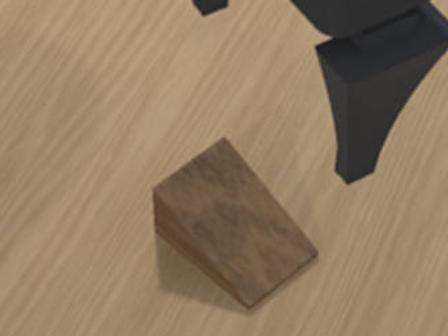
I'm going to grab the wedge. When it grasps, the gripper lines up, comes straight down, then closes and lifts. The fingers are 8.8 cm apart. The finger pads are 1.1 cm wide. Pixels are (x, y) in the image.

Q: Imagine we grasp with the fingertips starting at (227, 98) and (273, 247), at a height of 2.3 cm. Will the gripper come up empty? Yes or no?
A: Yes
